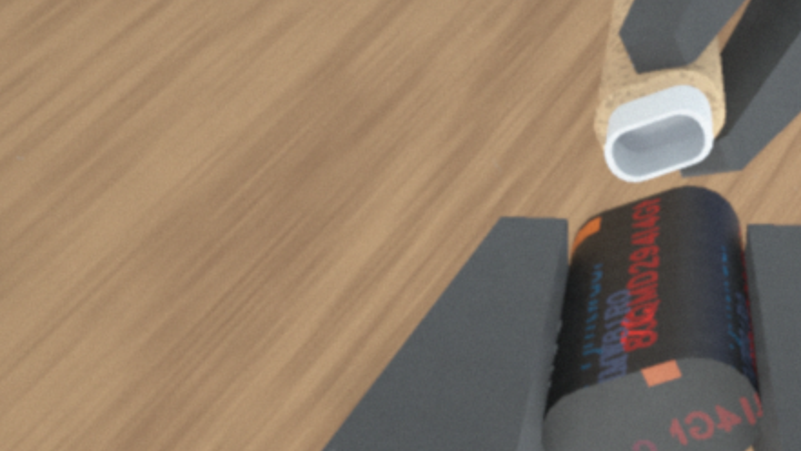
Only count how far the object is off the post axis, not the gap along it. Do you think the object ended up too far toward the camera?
Yes
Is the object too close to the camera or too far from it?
Too close
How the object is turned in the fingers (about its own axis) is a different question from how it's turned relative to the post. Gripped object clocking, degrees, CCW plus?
+22°
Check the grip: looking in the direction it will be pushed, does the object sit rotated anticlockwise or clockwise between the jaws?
It sits rotated anticlockwise between the jaws.
